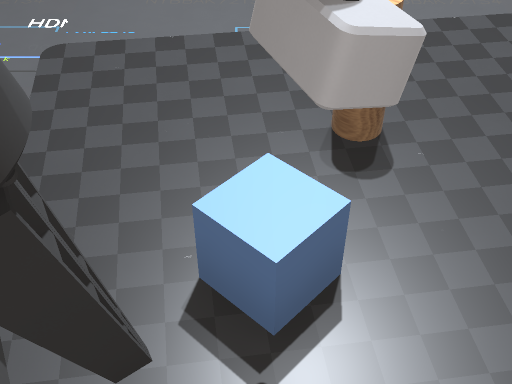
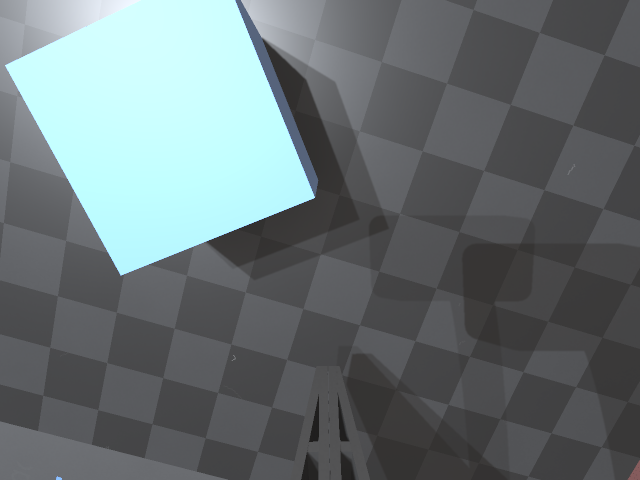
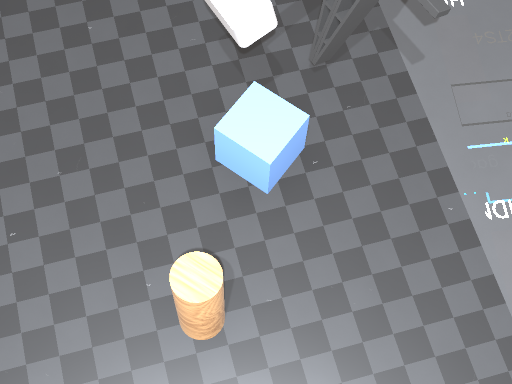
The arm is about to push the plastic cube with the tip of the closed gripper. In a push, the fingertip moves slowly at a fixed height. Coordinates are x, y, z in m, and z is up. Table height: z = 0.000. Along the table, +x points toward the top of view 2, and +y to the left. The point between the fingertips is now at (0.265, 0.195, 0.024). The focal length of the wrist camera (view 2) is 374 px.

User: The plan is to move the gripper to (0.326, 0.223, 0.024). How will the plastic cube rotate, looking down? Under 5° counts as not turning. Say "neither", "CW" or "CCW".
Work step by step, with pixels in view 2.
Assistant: The push goes from (328, 382) to (228, 188).
In view 2, it goes mostly up.
The center of mass is at (202, 137).
The push's line passes through the center of mass.
Pushing up, through the center of mass, slides it with almost no turn.
Answer: neither

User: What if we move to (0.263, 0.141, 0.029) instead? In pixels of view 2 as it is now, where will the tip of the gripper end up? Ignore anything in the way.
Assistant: (509, 402)

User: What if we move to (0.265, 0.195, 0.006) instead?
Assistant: (327, 352)
